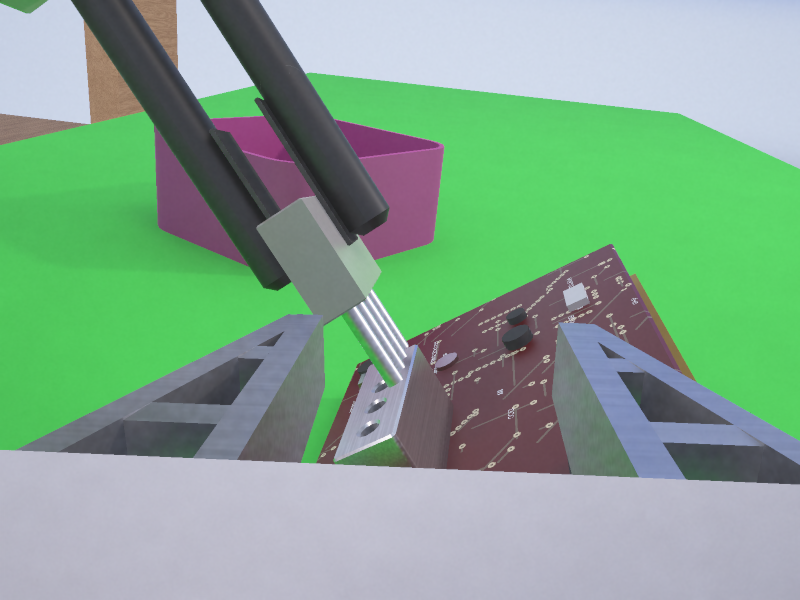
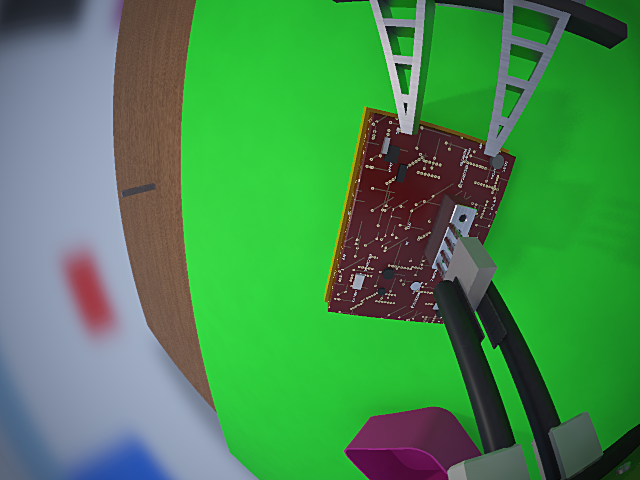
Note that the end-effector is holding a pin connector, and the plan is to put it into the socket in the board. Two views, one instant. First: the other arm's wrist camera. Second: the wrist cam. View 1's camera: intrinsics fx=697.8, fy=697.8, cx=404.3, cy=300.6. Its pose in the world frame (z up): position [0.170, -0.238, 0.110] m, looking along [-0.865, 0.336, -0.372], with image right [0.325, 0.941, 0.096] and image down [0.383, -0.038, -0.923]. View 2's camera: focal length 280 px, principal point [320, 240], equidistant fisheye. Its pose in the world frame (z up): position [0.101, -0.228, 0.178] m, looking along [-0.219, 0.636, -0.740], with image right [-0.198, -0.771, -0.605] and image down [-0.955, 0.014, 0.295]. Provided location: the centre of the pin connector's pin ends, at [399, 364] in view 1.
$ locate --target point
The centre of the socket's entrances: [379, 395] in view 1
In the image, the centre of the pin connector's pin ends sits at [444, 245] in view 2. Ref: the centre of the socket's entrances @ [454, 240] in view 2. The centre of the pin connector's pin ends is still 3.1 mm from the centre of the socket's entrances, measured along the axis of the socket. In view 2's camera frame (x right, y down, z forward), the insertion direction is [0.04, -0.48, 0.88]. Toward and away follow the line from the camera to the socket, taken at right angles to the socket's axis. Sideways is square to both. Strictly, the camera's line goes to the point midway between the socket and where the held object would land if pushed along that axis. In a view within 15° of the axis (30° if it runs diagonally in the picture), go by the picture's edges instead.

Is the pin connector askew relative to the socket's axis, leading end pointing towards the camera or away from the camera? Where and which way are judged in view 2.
Towards
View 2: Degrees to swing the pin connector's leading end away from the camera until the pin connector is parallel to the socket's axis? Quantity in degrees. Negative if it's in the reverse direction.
7
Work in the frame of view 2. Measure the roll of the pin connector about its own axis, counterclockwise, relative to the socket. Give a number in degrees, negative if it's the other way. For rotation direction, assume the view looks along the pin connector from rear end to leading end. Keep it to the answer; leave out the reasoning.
9
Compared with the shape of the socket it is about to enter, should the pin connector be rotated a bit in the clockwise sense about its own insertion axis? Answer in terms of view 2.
Yes
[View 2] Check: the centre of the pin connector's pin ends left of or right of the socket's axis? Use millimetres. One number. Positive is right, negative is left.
-5.6
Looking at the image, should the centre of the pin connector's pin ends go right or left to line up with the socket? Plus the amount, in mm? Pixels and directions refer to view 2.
Right, 5.6 mm
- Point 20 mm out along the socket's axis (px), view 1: [324, 309]
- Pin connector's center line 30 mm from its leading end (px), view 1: [313, 232]
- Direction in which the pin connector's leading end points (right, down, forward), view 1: [0.54, 0.84, 0.12]
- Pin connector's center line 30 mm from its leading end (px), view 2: [468, 290]
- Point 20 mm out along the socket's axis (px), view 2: [470, 262]
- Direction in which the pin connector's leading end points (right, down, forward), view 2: [-0.01, -0.59, 0.81]
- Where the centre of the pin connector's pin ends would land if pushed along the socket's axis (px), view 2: [442, 242]
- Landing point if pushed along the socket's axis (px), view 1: [407, 377]
